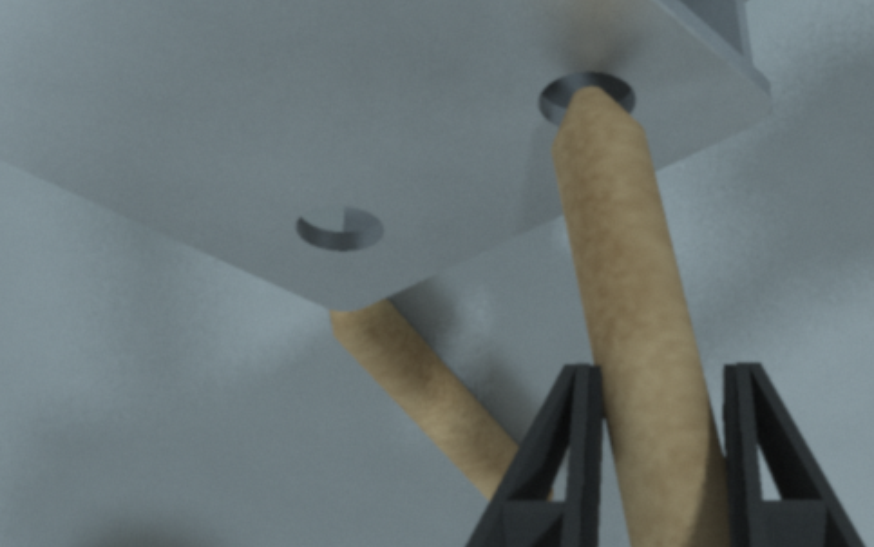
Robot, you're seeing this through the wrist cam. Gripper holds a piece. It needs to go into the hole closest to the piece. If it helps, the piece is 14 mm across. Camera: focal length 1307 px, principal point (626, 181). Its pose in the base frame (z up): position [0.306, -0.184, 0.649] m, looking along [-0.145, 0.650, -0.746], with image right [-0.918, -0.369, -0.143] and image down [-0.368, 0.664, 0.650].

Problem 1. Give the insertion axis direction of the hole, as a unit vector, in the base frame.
[0.28, -0.17, -0.94]
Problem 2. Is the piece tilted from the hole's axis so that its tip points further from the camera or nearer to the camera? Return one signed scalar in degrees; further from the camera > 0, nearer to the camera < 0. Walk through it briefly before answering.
If it were straight, the piece would be seen about 53° from end-on
It's seen about 58° from end-on
Its rear end leans 58 - 53 = 5° further from the camera, so its tip points nearer to the camera
=> -5
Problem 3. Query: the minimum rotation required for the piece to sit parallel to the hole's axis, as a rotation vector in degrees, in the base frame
[1, 9, -1]
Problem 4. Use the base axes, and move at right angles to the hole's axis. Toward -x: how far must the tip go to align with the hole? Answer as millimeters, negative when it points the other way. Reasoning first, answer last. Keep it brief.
Move to the right ≈ -0.2 mm, along [-0.90, -0.39, -0.20]
Move further from the camera ≈ 3.8 mm, along [-0.33, 0.91, -0.26]
x: -0.2 × -0.9 + 3.8 × -0.33 = -1.1 mm
=> 1.1
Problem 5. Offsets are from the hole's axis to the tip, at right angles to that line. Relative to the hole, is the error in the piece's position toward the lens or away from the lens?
Toward the lens
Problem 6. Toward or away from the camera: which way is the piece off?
Toward the camera
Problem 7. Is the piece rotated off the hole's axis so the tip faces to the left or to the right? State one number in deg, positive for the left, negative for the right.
8
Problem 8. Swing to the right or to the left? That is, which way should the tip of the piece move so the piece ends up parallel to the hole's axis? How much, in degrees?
8 deg right
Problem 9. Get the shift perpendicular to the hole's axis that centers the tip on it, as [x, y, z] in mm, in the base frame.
[-1.1, 3.5, -1.0]
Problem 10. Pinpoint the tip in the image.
(587, 95)
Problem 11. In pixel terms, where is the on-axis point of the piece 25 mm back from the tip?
(620, 244)
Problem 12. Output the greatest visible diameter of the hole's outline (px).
98
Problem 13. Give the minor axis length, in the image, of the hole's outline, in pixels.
59
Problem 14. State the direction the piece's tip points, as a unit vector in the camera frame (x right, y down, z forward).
[-0.20, -0.86, 0.48]
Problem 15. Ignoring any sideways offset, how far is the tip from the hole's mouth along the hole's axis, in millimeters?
1.6 mm
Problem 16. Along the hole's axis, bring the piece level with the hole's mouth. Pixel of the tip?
(587, 87)
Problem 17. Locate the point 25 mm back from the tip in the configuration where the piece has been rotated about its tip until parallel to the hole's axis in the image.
(595, 240)
